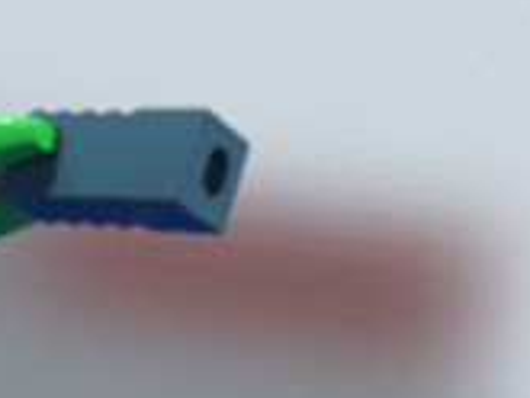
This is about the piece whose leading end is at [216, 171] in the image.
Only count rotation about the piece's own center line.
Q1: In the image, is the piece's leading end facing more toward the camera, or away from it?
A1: toward

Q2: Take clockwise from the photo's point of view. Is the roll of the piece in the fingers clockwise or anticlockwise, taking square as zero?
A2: clockwise
